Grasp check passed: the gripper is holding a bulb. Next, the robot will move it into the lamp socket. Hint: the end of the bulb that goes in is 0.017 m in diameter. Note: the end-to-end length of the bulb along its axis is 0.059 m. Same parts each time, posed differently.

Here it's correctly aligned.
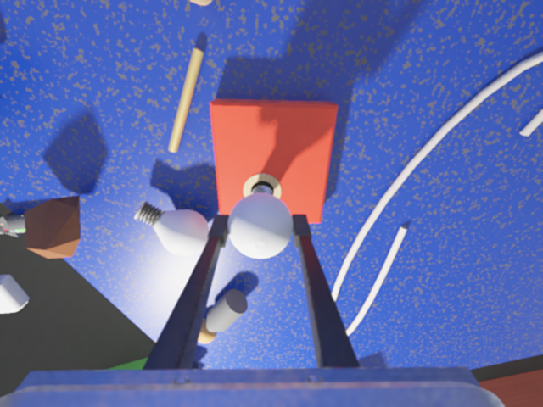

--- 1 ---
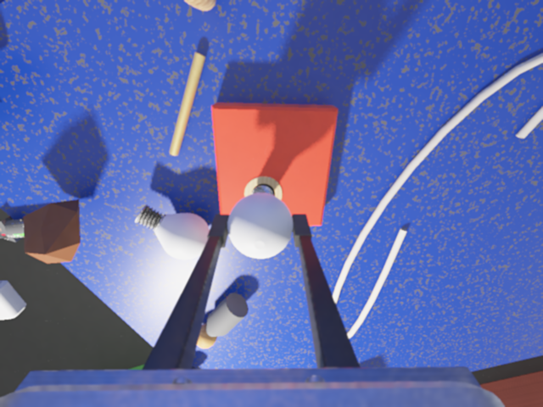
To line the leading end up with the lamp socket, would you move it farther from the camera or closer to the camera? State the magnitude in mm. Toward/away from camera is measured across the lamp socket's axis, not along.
2.0 mm farther
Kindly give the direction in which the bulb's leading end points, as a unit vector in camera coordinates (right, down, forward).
[-0.01, -0.48, 0.88]

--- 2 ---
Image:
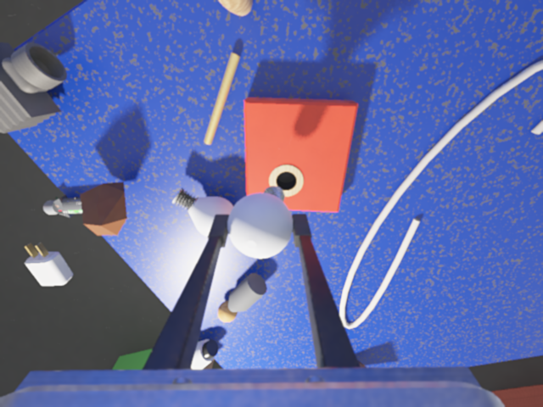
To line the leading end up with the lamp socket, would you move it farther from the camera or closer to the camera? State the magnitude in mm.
1.6 mm farther
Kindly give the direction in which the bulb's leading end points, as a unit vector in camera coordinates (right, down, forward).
[0.22, -0.48, 0.85]

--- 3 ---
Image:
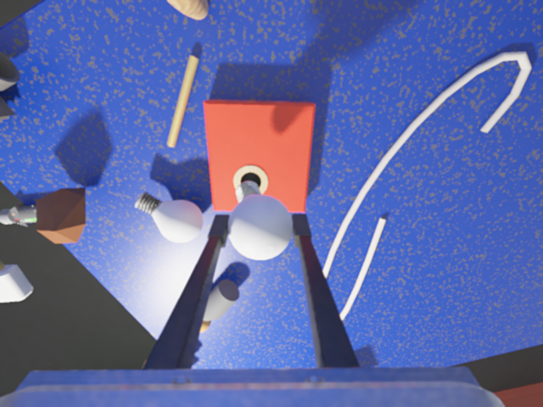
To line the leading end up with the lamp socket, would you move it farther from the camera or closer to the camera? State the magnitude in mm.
5.4 mm farther
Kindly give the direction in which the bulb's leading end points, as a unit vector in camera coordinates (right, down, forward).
[-0.28, -0.60, 0.75]

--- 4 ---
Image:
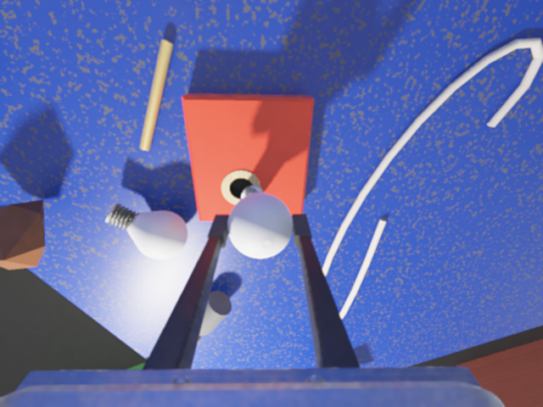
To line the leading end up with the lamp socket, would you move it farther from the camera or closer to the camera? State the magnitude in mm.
3.4 mm closer
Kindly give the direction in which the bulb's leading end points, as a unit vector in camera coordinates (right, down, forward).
[-0.19, -0.48, 0.86]
